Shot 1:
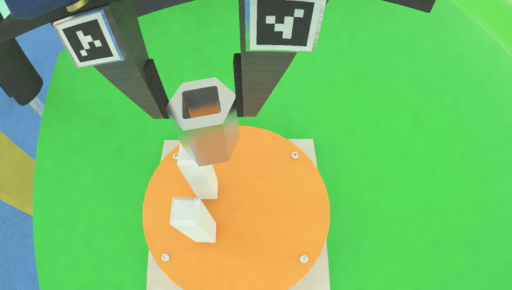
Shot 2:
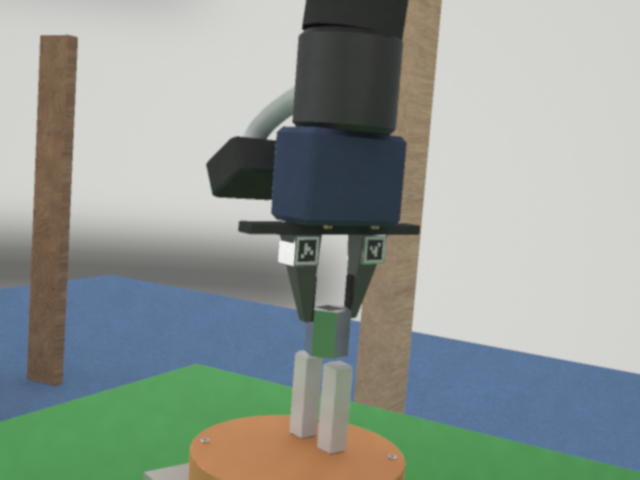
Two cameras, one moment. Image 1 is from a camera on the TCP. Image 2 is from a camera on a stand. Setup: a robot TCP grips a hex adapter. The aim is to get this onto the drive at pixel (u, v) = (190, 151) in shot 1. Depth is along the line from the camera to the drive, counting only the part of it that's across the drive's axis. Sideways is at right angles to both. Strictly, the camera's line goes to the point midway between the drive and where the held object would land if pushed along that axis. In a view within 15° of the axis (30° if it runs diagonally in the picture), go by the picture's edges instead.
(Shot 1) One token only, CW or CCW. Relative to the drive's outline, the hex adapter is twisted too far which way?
CCW
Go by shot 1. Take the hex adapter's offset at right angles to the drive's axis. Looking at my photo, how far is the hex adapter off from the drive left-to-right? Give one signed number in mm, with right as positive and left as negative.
+10.3 mm
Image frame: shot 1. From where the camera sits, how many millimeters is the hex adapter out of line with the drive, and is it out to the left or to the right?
10.3 mm, to the right
